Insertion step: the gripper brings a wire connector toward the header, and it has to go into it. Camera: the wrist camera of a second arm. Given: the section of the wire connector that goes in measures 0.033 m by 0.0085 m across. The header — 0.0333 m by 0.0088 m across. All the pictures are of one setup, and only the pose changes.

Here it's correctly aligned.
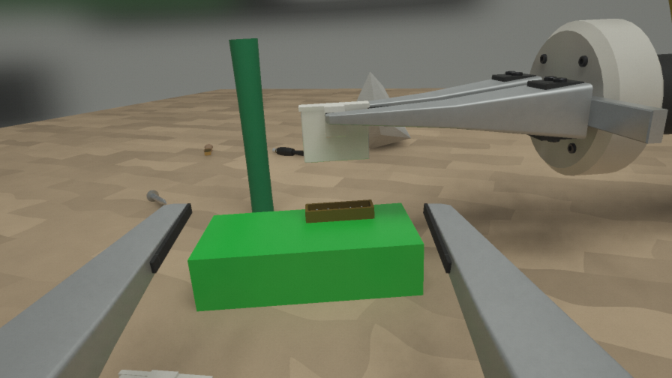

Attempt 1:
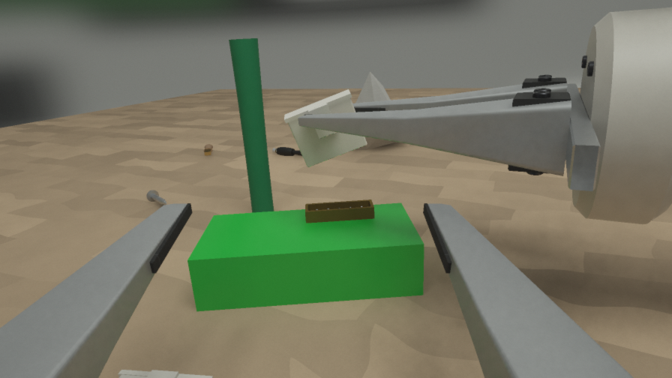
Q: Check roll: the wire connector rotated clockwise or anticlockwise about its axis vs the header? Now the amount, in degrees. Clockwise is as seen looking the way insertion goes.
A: 1° anticlockwise

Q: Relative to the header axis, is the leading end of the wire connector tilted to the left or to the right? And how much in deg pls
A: 18° right

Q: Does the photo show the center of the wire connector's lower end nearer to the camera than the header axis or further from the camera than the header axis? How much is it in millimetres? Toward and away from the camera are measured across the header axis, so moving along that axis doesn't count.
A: 3.5 mm further

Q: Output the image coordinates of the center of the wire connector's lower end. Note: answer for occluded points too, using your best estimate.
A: (336, 153)

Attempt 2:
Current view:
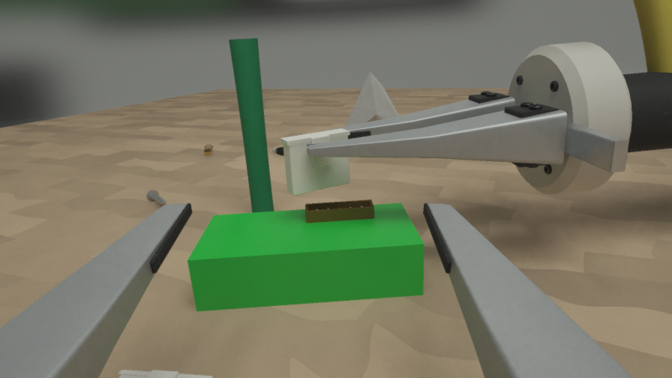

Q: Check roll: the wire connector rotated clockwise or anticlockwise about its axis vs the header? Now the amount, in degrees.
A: 25° anticlockwise

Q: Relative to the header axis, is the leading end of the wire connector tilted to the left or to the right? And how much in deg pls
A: 0°

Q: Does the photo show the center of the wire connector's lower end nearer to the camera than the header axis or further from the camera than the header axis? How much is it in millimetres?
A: 0.1 mm nearer

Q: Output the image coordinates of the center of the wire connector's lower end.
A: (319, 187)
